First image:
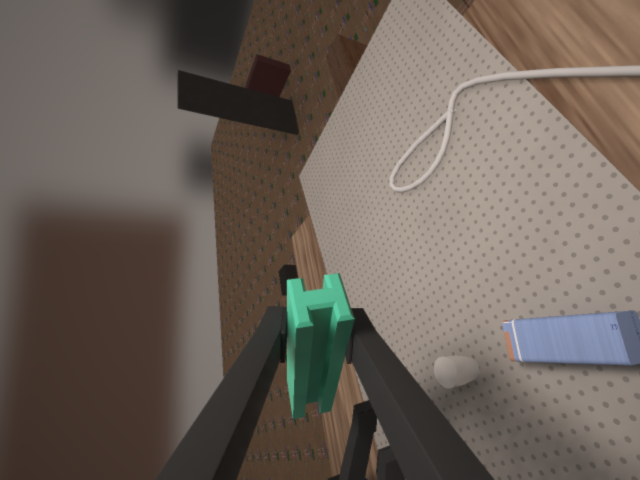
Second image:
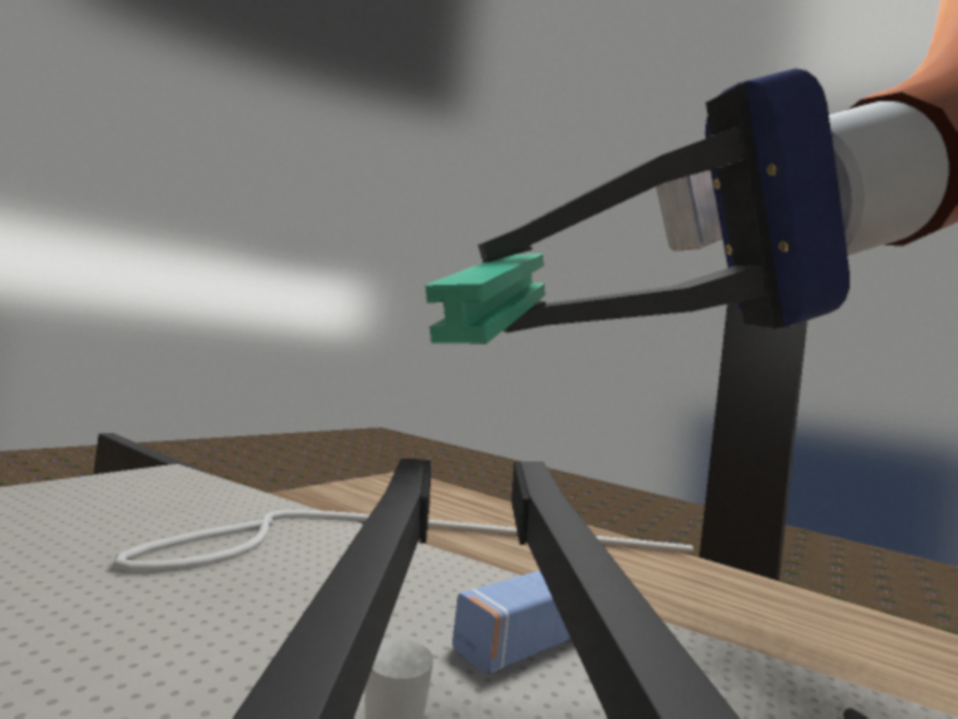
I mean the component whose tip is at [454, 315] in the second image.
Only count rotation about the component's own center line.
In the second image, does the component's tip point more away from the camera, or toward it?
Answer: toward

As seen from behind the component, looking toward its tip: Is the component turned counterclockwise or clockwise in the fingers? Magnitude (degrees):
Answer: 11 degrees counterclockwise
